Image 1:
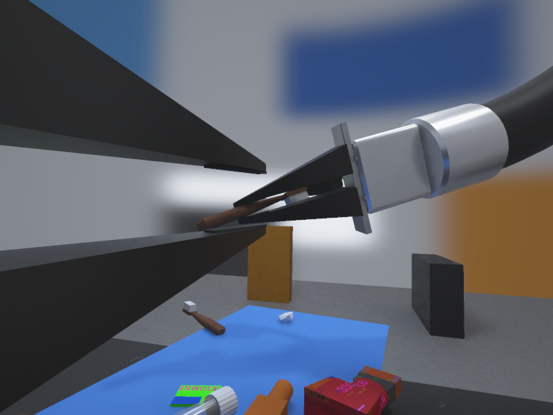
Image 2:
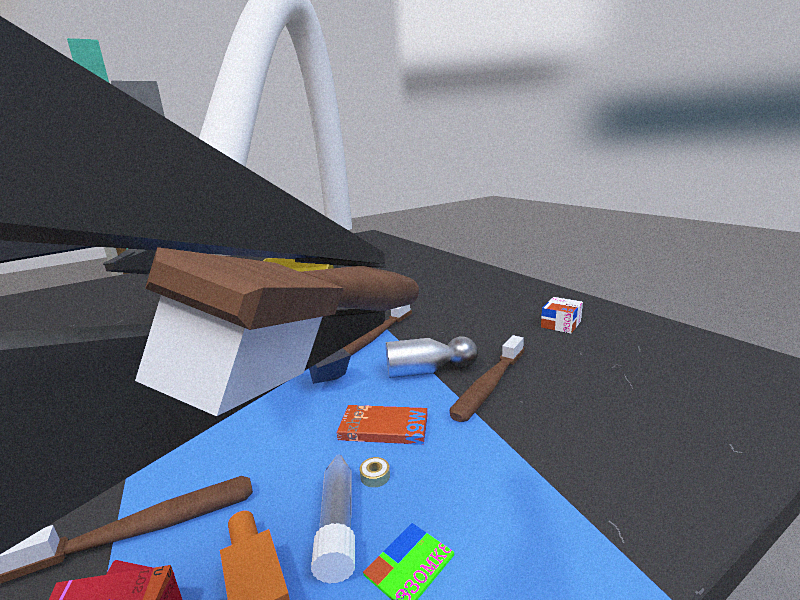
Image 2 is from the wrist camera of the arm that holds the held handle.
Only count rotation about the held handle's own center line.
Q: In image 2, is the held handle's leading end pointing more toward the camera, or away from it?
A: away
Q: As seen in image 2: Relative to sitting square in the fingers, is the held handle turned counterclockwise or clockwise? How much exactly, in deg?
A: clockwise, 19 degrees
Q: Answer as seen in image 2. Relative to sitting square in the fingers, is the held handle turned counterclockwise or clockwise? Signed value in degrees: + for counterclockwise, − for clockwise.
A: -19
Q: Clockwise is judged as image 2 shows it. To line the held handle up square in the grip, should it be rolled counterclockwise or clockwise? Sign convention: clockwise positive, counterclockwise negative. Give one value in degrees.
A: -19
